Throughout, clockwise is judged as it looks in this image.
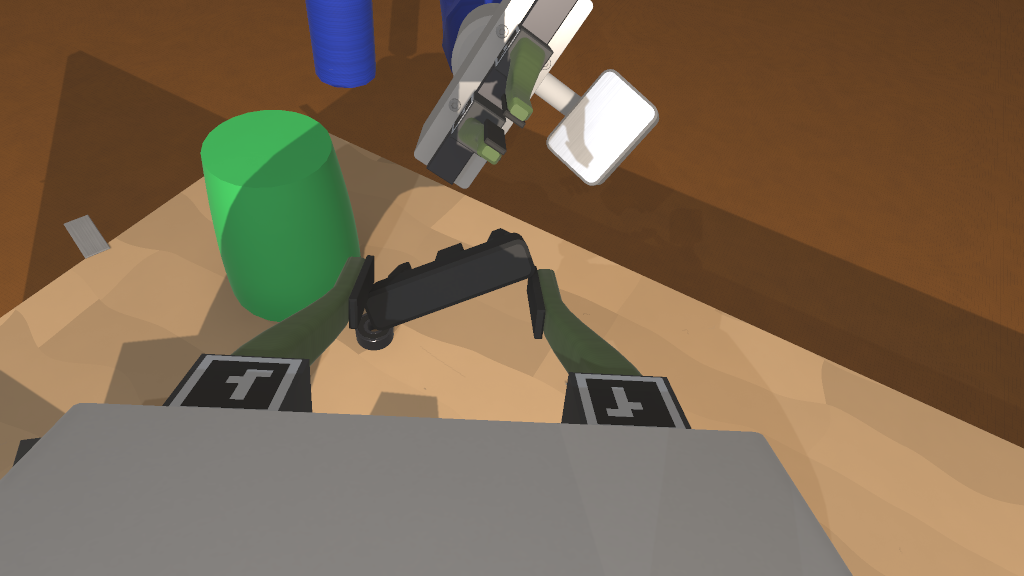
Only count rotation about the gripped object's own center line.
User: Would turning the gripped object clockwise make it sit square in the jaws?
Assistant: yes
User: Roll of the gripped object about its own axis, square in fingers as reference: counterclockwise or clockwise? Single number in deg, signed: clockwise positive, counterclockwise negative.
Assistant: -24
